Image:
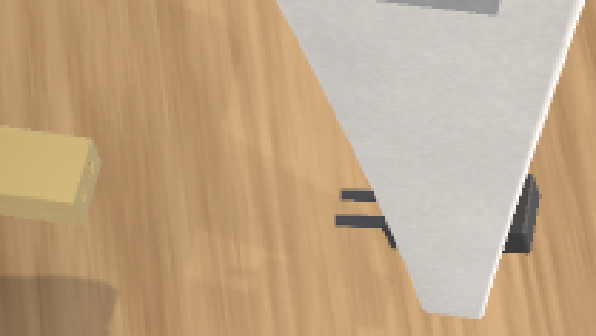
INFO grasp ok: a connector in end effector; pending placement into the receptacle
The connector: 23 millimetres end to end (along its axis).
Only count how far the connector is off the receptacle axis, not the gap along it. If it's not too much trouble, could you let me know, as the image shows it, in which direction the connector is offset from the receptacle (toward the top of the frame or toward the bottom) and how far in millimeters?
Toward the top of the frame, 1.0 mm
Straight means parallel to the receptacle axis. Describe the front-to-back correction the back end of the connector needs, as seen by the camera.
Leaning away from the camera
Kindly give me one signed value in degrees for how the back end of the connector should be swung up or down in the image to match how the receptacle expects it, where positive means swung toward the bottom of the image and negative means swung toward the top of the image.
+5°
